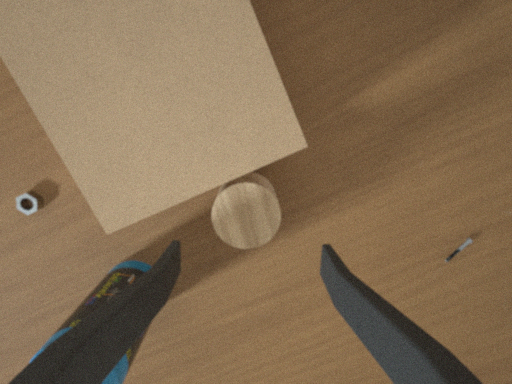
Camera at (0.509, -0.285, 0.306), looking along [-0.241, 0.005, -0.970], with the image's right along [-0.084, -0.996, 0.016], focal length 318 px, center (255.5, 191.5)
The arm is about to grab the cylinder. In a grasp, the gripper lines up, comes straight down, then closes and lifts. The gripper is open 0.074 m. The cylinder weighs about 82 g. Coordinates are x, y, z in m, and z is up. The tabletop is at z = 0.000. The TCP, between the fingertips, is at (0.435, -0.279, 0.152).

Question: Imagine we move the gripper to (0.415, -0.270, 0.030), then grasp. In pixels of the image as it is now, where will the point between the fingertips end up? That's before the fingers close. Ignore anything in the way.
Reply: (242, 220)

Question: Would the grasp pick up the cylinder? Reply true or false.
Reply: true

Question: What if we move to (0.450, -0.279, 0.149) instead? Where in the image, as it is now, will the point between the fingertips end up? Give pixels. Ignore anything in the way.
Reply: (248, 229)

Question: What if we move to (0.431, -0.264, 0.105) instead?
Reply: (230, 234)

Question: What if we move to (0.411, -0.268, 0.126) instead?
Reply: (237, 277)

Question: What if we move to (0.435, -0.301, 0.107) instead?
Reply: (284, 225)
